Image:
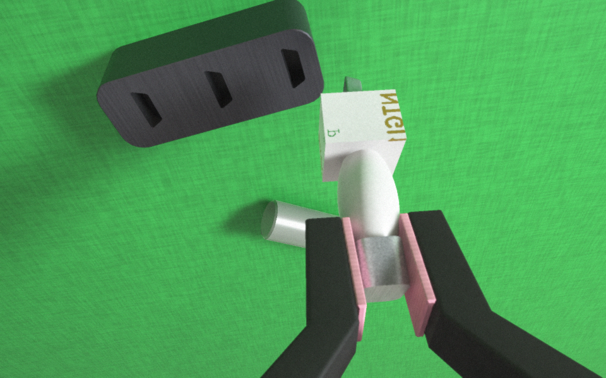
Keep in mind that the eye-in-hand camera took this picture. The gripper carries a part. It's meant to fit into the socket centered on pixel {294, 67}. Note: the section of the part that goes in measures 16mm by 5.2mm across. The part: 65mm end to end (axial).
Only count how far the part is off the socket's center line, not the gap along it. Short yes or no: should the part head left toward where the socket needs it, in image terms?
Yes
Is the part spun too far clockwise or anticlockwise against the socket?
clockwise
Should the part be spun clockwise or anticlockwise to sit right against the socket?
anticlockwise
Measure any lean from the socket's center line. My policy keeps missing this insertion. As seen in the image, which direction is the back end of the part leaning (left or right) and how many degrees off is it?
Left, 6 degrees
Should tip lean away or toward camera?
away
